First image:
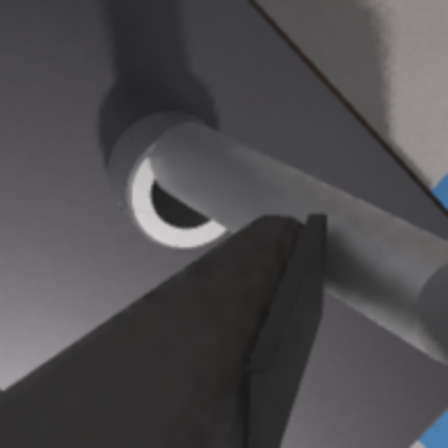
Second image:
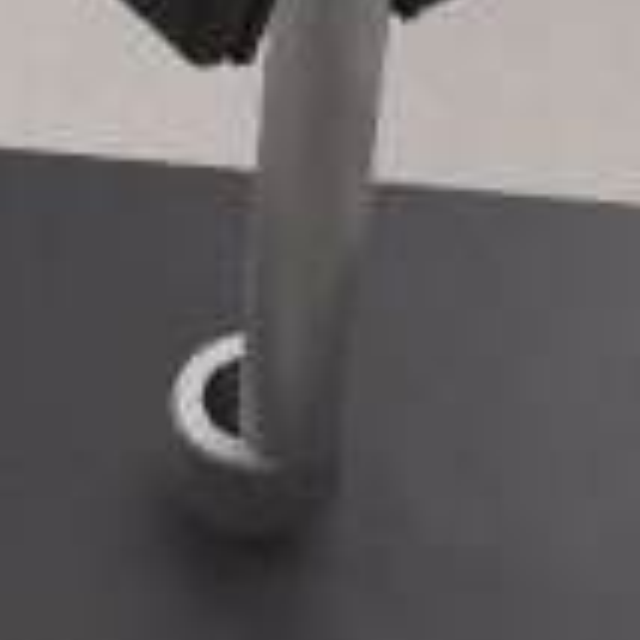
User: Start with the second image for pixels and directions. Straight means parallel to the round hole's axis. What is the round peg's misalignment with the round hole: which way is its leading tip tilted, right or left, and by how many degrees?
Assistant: Left, 3 degrees
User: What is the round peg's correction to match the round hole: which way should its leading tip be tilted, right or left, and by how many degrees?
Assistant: Right, 3 degrees
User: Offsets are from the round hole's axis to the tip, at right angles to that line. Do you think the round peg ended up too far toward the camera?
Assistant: Yes
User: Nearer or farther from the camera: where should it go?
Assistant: farther
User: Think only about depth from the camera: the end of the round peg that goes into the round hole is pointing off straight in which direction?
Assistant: Away from the camera
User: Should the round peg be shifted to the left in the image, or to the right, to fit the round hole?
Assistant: It should be shifted to the left.
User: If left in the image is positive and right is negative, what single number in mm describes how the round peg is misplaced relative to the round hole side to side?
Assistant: -2.2 mm
